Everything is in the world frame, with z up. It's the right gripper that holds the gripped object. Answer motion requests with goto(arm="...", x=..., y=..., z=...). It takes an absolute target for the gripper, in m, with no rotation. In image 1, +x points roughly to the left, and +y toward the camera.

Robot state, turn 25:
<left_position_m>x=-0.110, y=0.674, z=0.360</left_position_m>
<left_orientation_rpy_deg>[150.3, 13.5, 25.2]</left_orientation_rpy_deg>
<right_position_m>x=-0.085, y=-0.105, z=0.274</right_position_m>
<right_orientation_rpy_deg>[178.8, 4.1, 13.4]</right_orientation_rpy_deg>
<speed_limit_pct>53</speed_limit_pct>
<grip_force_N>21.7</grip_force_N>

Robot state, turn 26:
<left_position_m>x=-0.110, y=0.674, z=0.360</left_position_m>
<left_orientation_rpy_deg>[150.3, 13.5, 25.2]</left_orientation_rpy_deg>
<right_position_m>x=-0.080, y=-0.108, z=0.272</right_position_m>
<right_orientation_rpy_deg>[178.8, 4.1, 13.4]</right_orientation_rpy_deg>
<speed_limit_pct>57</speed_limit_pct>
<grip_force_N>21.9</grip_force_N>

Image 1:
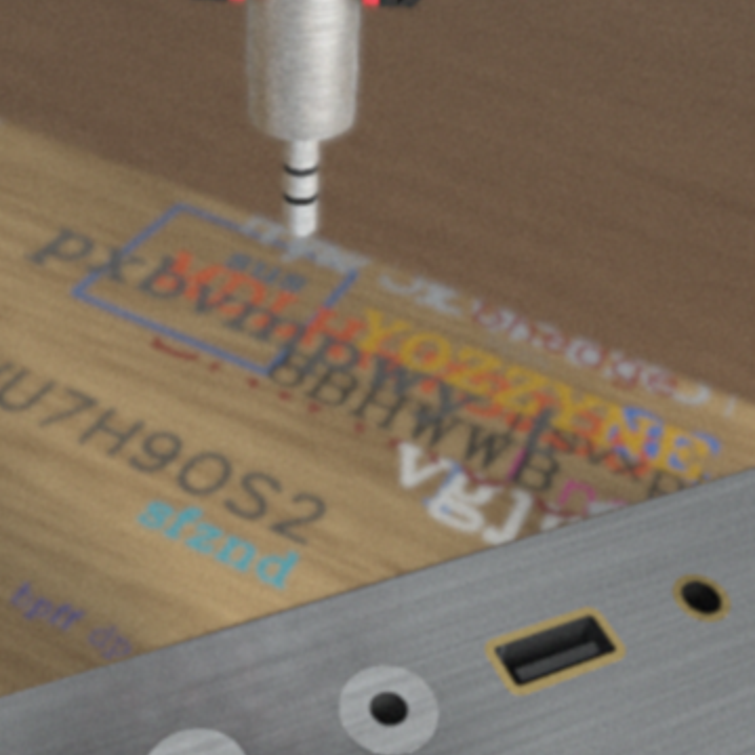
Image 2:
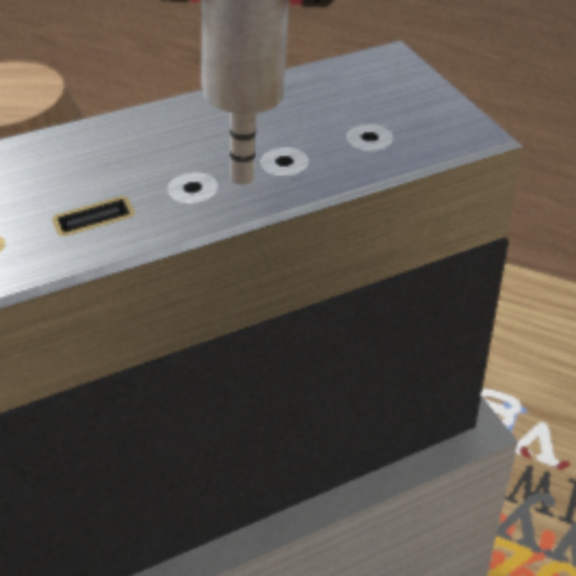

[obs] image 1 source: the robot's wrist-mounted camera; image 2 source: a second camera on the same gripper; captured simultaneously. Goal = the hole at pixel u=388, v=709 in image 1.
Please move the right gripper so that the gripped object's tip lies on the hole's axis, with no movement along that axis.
goto(arm="right", x=-0.100, y=-0.075, z=0.272)
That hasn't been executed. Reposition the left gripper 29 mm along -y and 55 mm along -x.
goto(arm="left", x=-0.165, y=0.645, z=0.360)
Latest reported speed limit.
57%
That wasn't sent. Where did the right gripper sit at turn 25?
x=-0.085, y=-0.105, z=0.274
